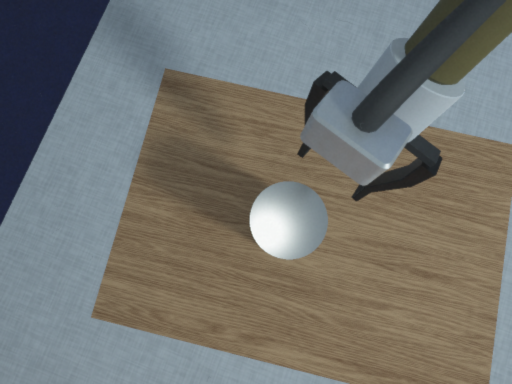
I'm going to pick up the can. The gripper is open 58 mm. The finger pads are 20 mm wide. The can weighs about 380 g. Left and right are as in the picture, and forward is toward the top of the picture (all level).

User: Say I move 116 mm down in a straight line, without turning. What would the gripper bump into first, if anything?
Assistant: The table
